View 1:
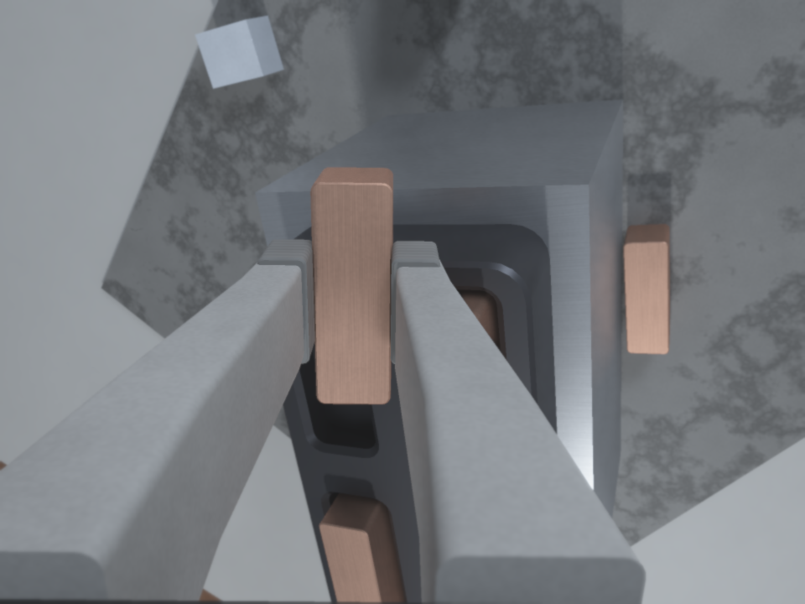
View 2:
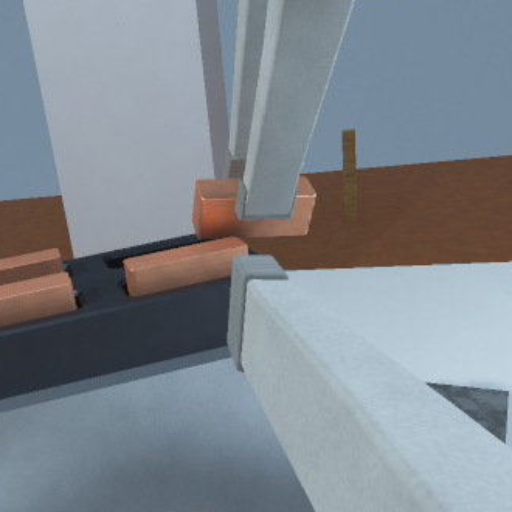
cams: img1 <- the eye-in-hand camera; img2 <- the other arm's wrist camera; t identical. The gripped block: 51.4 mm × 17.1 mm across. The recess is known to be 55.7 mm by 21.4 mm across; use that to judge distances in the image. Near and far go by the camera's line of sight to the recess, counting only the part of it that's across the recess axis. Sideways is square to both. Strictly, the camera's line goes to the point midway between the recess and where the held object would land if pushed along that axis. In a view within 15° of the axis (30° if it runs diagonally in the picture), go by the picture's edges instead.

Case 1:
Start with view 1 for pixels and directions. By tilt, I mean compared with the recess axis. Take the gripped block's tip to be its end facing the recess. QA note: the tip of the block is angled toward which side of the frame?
Left
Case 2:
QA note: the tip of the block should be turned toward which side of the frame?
Right
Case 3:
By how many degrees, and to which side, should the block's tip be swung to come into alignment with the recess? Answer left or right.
11 degrees, right
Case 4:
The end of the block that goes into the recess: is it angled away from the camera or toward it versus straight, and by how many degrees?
Away from the camera, 19°
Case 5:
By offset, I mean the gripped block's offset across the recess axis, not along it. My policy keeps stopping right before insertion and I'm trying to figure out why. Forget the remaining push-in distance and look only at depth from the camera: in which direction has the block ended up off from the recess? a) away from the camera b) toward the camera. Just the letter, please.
b
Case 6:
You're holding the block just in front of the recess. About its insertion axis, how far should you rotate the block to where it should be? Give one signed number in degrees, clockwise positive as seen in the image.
-7°
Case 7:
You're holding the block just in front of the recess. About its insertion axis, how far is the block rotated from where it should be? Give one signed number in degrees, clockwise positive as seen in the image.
+7°
